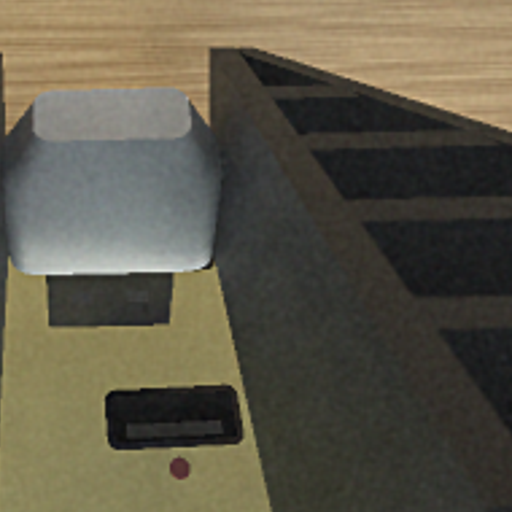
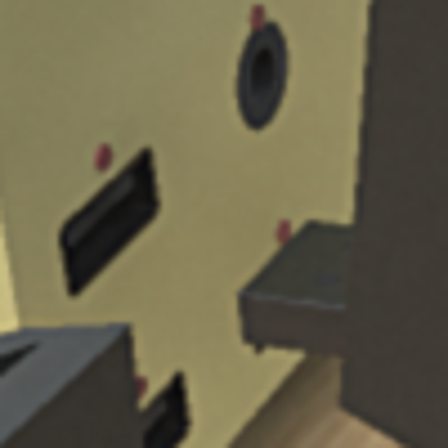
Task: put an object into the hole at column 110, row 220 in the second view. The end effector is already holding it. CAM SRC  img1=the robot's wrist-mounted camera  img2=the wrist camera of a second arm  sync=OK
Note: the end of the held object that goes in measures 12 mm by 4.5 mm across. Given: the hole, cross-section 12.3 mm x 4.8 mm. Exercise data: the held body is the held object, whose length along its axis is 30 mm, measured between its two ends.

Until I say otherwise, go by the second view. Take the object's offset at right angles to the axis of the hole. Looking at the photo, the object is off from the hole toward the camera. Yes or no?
No
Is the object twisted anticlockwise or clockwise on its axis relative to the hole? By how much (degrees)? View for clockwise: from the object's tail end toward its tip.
Clockwise, 2 deg
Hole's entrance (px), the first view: (173, 416)
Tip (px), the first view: (108, 307)
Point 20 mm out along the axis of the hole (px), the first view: (184, 313)
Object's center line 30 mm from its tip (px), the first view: (111, 114)
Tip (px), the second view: (274, 280)
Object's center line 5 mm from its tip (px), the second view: (335, 288)
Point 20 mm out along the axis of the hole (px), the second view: (363, 253)
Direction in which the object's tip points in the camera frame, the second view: [-0.96, -0.10, 0.25]
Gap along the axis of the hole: 9.2 mm
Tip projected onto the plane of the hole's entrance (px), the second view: (163, 265)
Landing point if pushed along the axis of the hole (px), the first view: (107, 352)
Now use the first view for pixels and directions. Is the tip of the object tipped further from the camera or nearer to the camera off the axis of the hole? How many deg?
0 deg
